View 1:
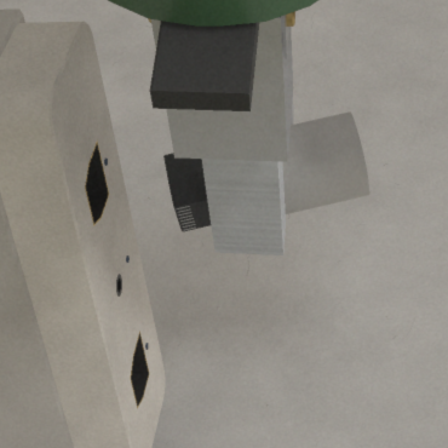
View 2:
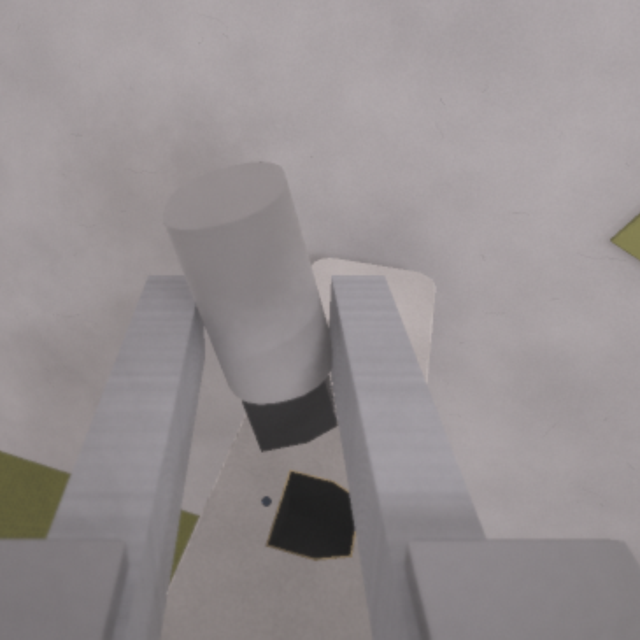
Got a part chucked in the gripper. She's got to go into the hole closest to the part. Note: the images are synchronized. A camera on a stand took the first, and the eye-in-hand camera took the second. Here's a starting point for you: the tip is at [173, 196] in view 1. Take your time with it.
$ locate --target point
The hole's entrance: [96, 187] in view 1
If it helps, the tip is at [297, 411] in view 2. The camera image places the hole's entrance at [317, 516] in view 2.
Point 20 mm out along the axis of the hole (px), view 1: [173, 187]
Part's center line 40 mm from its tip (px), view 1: [323, 161]
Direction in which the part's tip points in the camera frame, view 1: [-0.97, 0.23, 0.02]
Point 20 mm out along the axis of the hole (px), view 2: [322, 444]
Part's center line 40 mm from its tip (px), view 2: [240, 242]
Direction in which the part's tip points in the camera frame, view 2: [0.26, 0.86, 0.45]
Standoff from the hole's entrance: 17.6 mm
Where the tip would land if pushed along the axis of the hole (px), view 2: [294, 471]
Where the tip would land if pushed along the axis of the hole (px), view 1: [108, 196]
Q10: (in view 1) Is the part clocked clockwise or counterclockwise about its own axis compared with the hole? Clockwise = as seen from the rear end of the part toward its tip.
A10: Counterclockwise
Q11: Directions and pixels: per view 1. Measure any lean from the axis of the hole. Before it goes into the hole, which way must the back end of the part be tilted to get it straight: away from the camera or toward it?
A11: The back end must be tilted 9° toward the camera.
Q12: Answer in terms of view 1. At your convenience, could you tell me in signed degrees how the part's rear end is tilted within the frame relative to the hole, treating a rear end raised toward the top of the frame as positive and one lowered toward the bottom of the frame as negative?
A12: +13°
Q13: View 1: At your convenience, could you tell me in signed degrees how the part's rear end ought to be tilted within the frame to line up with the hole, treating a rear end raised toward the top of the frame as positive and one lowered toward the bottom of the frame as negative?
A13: -13°
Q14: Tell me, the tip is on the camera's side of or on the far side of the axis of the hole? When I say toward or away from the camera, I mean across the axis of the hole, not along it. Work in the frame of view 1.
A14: Far side
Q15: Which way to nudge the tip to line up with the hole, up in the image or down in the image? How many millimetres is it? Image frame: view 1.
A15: Up, 2.4 mm
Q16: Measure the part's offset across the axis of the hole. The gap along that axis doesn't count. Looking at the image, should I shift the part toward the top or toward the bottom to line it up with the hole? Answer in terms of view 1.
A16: Shift it toward the top of the image.
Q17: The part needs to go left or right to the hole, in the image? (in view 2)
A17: Right
